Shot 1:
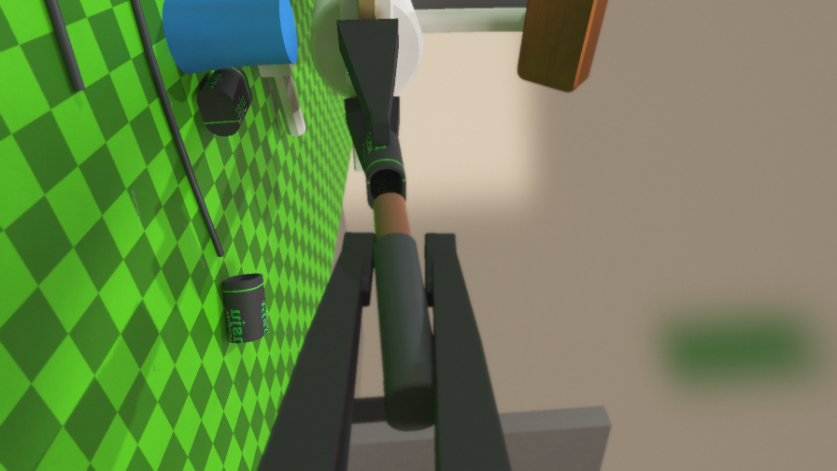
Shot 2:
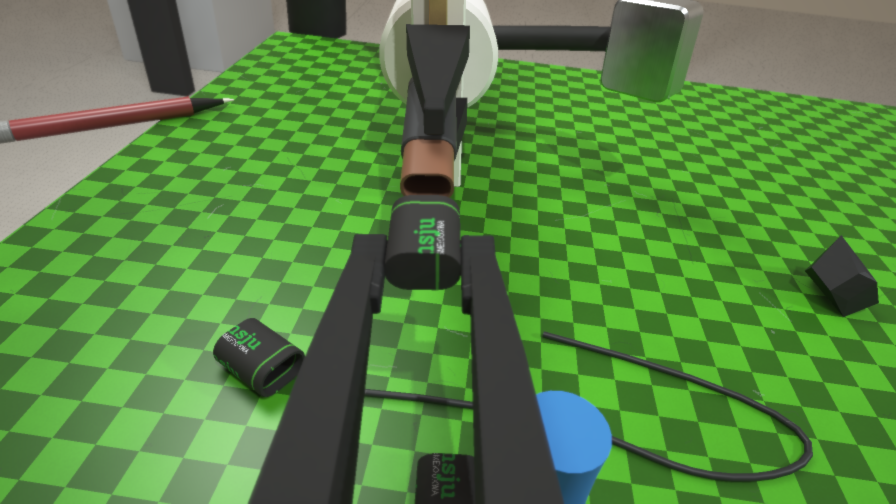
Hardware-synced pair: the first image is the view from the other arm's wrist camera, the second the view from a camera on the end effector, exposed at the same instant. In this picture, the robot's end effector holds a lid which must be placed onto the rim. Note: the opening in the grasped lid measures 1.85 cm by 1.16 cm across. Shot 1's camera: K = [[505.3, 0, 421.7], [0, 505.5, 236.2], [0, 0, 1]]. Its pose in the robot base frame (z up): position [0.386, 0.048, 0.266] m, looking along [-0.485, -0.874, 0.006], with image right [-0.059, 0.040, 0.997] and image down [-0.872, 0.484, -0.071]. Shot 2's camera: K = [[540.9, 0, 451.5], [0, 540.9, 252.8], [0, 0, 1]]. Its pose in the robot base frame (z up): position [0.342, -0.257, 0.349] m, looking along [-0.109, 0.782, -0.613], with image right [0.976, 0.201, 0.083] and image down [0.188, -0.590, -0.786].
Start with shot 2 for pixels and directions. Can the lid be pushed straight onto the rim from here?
Yes. It's lined up and straight, so slide it straight on.
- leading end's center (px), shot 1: (386, 190)
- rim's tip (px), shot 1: (389, 214)
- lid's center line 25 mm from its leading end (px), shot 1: (382, 154)
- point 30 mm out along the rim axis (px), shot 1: (383, 166)
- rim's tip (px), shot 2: (427, 187)
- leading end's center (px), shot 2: (425, 213)
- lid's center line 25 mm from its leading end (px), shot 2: (422, 269)
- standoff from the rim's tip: 14 mm
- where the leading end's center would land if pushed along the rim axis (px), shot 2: (427, 187)
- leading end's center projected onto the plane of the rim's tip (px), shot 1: (389, 214)
